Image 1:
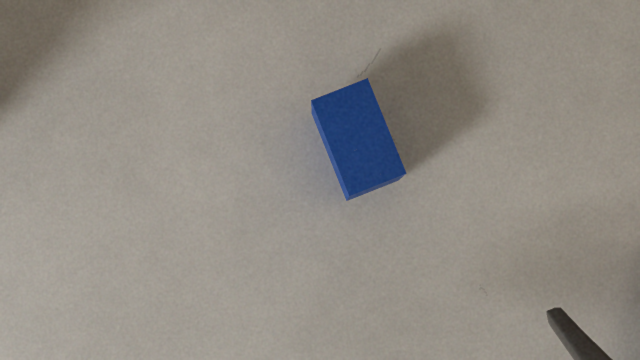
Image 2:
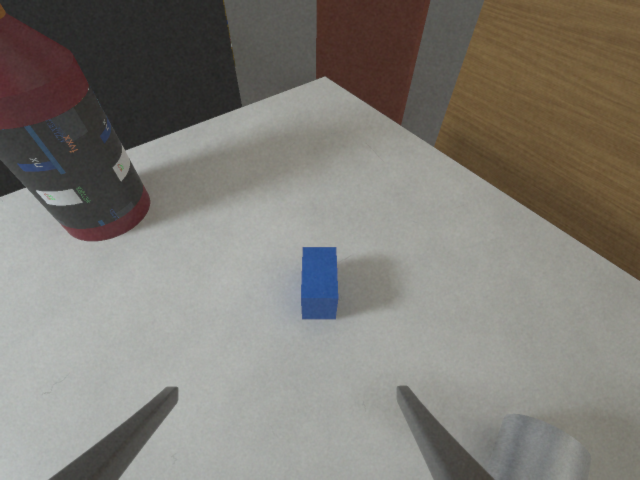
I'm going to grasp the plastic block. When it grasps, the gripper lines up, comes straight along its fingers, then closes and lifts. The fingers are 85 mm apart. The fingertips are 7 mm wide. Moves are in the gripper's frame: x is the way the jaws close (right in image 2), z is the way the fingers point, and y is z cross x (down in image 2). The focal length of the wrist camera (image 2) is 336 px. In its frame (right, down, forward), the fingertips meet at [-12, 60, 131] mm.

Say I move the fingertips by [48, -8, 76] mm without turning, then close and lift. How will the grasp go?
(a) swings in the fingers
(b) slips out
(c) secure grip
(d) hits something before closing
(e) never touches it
e
